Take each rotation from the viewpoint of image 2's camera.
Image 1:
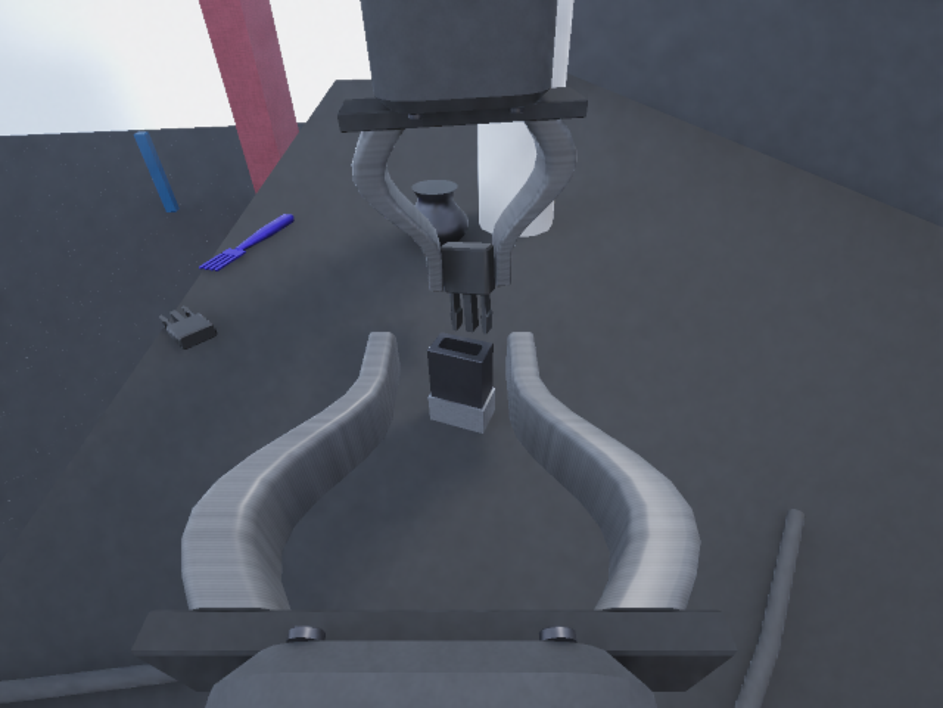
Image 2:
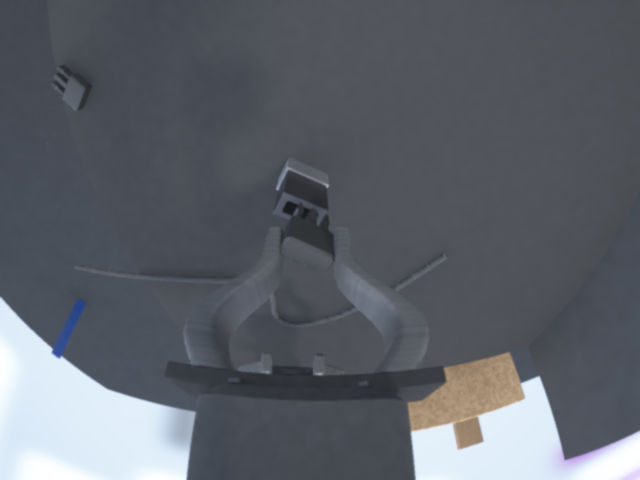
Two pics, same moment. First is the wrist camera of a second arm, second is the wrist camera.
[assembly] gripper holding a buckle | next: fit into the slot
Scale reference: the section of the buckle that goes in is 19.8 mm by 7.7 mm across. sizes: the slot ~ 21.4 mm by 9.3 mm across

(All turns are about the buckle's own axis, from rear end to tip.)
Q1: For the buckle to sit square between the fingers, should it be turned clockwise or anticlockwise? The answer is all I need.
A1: Anticlockwise
